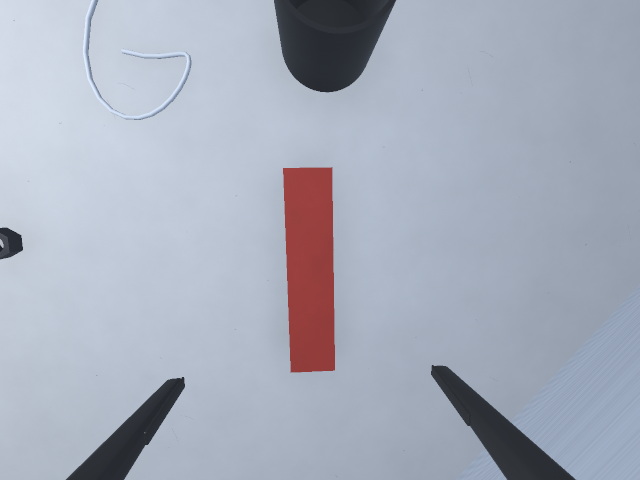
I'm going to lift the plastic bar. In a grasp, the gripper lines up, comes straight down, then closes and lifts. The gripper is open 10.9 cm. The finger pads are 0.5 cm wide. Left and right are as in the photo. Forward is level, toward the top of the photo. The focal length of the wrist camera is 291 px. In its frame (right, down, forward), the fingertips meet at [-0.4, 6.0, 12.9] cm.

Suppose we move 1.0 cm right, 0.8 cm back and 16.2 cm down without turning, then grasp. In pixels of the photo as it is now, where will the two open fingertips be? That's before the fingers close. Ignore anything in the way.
[263, 287] and [372, 283]

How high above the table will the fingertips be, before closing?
1.4 cm

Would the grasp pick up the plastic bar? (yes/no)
yes
